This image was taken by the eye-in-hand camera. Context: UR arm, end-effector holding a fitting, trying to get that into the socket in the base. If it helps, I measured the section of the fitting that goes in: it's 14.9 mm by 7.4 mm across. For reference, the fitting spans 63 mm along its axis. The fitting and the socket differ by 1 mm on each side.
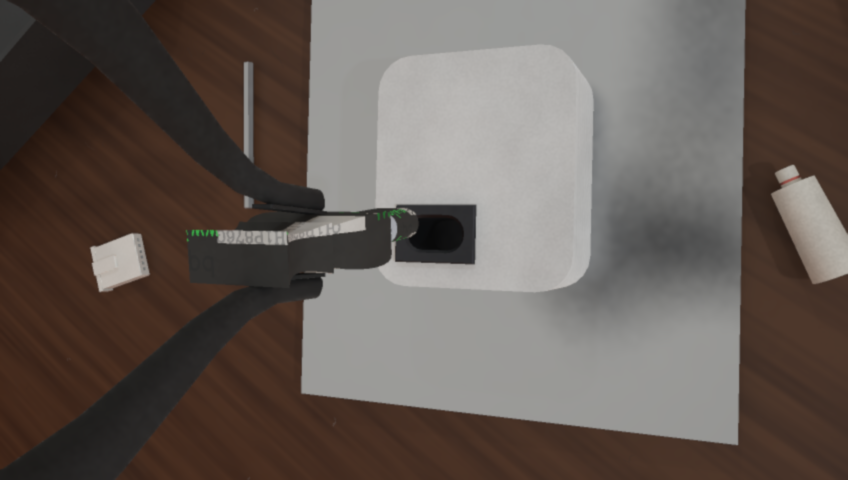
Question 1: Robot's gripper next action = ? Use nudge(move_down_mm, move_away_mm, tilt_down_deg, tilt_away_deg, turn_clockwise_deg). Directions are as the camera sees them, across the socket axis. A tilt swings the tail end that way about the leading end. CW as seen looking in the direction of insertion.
nudge(2.1, 0.1, -8, 0, 0)
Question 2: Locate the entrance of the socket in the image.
[433, 233]
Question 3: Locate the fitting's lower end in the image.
[392, 222]
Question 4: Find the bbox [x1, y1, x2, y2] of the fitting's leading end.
[367, 208, 418, 236]
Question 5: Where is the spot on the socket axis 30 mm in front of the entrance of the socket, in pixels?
[390, 230]
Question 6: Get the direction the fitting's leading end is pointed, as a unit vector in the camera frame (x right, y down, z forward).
[0.38, -0.11, 0.92]
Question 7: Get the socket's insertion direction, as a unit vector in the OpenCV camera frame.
[0.38, 0.02, 0.92]
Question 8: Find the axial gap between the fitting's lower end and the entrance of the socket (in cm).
2.92 cm
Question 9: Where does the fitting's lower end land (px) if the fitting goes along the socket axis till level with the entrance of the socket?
[434, 226]
